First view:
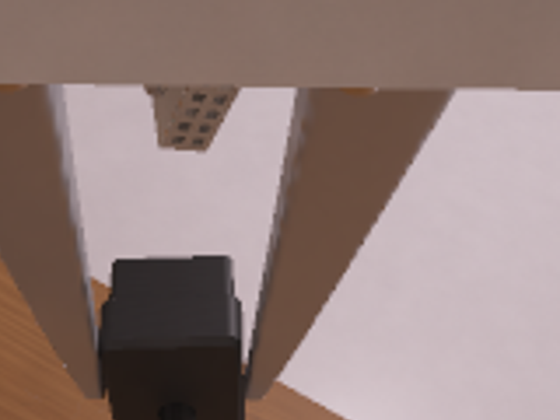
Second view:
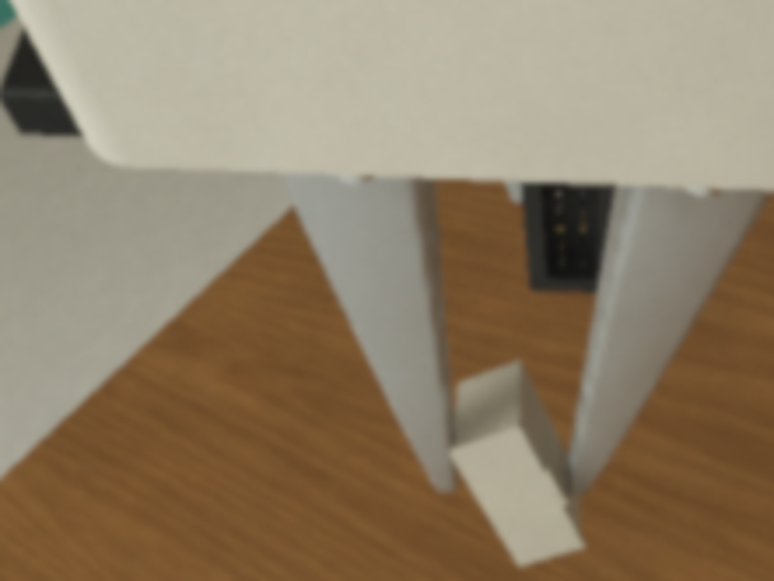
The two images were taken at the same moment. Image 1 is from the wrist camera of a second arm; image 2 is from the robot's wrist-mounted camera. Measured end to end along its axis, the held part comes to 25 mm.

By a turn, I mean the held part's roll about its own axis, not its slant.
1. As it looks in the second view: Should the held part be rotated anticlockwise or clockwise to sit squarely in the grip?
Clockwise

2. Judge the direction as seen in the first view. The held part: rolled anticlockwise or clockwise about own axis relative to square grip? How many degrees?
Clockwise, 25°

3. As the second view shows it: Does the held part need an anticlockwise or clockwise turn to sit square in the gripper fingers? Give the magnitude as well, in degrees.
Clockwise, 25°

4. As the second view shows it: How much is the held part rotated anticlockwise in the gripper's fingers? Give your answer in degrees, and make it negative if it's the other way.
25

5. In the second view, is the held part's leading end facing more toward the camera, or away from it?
Away
